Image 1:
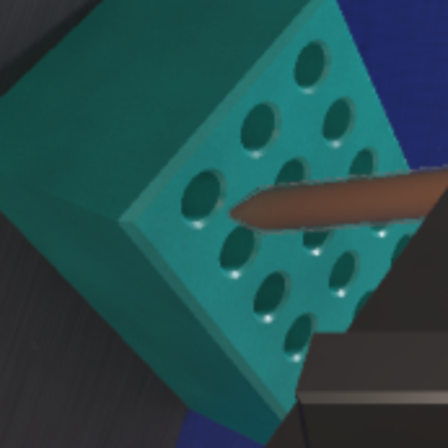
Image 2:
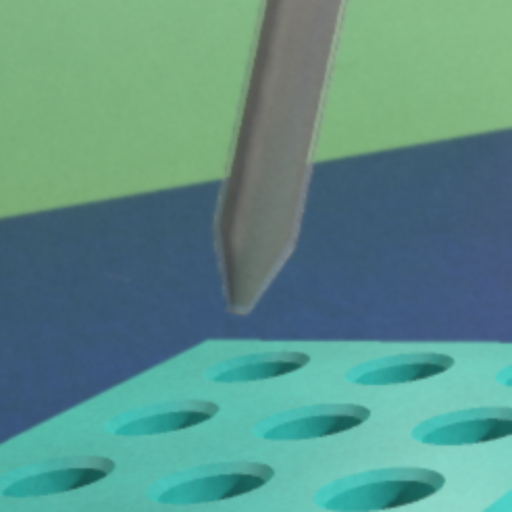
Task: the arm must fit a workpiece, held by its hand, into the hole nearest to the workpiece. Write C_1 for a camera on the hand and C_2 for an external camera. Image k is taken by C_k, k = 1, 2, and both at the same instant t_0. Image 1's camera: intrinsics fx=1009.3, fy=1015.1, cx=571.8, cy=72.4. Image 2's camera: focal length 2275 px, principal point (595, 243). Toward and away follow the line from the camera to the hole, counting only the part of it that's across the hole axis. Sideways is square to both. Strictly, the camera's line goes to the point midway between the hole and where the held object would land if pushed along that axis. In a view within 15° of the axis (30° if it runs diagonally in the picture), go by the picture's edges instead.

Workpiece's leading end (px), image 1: (230, 213)
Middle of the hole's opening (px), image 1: (204, 198)
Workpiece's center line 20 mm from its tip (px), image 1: (315, 205)
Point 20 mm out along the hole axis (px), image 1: (286, 228)
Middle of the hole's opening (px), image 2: (256, 366)
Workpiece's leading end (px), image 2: (237, 312)
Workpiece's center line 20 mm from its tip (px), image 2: (276, 129)
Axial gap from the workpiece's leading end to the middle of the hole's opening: 6.4 mm
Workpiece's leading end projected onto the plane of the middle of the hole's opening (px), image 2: (246, 369)
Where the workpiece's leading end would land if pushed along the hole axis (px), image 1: (205, 204)

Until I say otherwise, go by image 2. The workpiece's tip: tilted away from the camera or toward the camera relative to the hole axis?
Toward

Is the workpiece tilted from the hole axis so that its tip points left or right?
Left

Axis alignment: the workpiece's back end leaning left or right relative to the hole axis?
Right

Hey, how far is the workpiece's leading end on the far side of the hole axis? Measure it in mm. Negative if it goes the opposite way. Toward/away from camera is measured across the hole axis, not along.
-0.7

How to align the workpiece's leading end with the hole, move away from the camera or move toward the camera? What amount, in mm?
Away, 0.7 mm

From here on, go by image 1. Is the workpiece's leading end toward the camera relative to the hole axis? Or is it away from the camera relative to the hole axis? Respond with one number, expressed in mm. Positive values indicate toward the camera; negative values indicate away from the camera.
-0.9
